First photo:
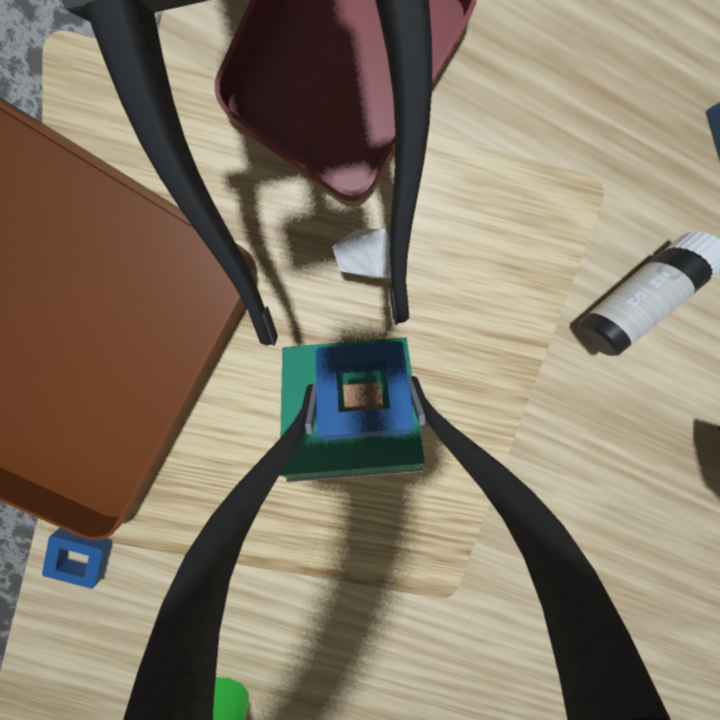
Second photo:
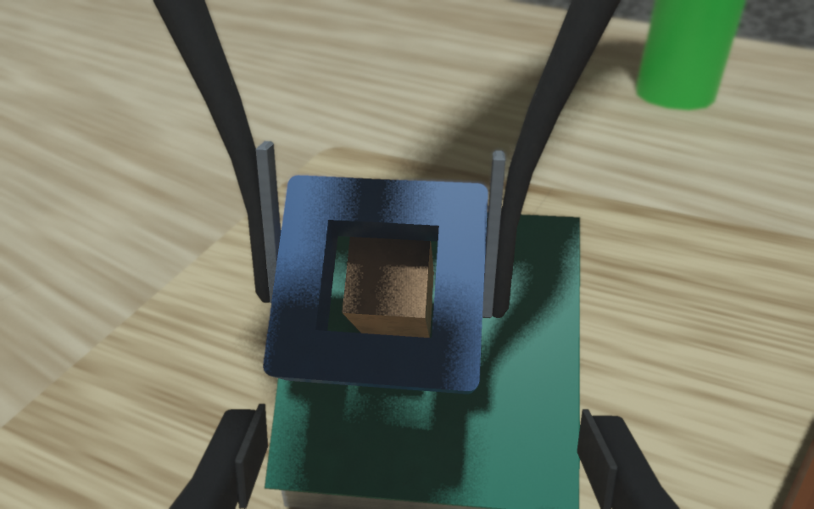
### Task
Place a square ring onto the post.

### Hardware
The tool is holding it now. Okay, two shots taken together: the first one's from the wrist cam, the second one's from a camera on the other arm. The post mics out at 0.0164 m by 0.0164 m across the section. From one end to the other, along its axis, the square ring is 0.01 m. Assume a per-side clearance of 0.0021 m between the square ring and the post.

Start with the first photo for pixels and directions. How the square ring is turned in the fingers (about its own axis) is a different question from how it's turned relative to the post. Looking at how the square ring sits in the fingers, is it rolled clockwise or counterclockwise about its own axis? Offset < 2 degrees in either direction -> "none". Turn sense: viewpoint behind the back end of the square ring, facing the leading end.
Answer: none

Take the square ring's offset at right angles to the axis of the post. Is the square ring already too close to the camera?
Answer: No

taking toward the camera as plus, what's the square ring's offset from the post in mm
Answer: -3 mm

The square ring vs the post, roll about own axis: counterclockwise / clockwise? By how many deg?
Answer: Clockwise, 0.1 degrees
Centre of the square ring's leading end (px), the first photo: (362, 393)
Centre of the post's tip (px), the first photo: (363, 401)
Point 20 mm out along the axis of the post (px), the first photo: (362, 386)
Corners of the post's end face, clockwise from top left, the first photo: (343, 385), (380, 382), (383, 418), (345, 421)
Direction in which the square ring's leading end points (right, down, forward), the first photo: [0.03, 0.40, 0.91]
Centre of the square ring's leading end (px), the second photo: (384, 289)
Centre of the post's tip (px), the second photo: (386, 274)
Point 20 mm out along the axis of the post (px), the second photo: (375, 247)
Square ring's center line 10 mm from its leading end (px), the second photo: (378, 277)
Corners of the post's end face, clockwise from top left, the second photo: (350, 233), (430, 237), (424, 318), (342, 312)
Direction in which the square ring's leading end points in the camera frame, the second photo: [0.07, 0.26, 0.96]
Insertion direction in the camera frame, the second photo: [0.07, 0.26, 0.96]
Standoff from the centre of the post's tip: 1 mm
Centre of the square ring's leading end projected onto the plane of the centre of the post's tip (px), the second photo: (384, 290)
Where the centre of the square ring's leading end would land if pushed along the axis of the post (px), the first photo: (363, 394)

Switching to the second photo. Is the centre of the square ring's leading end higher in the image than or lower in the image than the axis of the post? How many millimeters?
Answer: Lower, 3 mm

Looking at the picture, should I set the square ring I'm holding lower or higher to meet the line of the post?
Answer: higher

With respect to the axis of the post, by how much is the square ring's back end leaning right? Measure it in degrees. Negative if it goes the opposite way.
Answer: 0.0
